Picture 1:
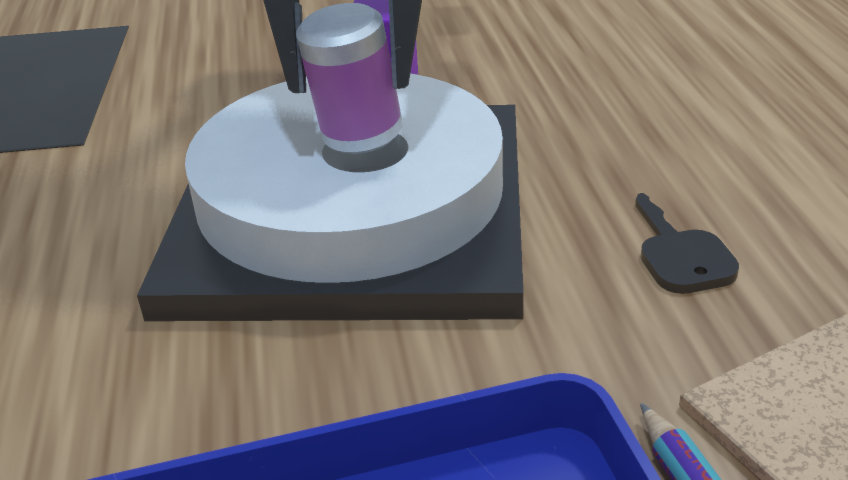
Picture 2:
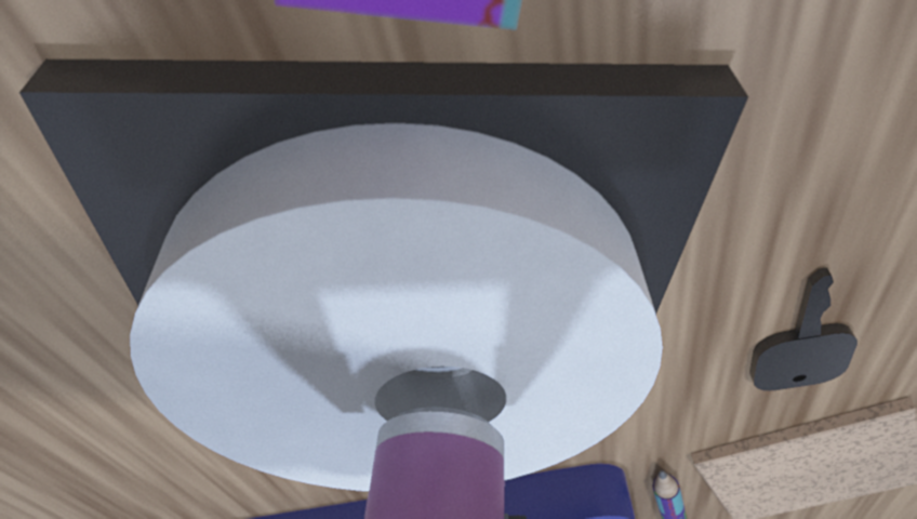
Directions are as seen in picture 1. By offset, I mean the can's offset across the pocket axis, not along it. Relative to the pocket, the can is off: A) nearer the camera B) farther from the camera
A
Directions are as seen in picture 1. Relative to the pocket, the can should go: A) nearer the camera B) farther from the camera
B
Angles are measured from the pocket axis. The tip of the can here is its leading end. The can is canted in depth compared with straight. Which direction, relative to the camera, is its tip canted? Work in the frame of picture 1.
Away from the camera
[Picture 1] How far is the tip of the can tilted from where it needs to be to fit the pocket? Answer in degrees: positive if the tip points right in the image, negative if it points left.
+6°
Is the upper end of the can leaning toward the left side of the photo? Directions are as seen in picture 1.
Yes
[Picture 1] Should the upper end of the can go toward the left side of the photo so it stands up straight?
No
